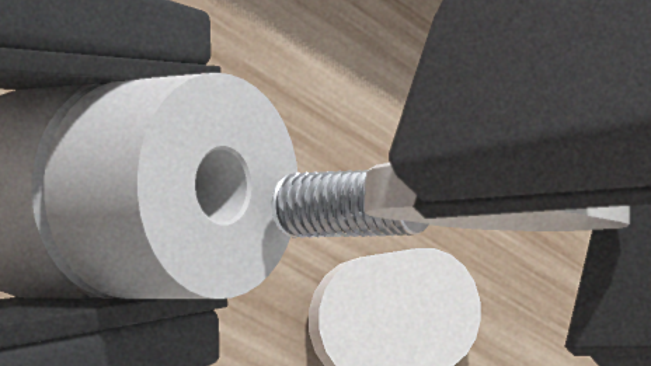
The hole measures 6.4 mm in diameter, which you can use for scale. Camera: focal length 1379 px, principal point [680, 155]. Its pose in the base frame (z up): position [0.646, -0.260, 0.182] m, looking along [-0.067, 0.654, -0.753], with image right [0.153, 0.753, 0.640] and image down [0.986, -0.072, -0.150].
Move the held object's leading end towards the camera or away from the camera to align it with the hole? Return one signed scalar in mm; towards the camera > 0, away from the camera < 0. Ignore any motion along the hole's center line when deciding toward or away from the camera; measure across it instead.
+6.5
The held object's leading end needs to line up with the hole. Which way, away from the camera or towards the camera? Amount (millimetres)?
Towards, 6.5 mm
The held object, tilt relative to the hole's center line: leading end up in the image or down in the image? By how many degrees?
0 deg
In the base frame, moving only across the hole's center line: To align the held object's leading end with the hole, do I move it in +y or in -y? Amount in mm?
-y, 5.7 mm
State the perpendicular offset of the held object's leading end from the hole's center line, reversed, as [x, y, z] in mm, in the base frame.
[-2.0, -5.7, 3.0]
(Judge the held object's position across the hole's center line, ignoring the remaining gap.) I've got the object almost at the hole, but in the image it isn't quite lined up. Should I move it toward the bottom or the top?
top
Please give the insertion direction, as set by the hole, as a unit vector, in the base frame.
[-0.13, -0.42, -0.90]
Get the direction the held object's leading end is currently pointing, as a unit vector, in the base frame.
[-0.13, -0.45, -0.88]
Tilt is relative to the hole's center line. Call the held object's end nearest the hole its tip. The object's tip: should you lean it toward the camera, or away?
away
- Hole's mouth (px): [224, 185]
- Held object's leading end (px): [290, 205]
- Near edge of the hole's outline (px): [197, 186]
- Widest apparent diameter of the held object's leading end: 64 px
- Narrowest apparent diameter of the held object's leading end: 40 px
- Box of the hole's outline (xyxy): [197, 149, 249, 221]
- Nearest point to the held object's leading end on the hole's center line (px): [240, 184]
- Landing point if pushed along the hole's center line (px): [275, 205]
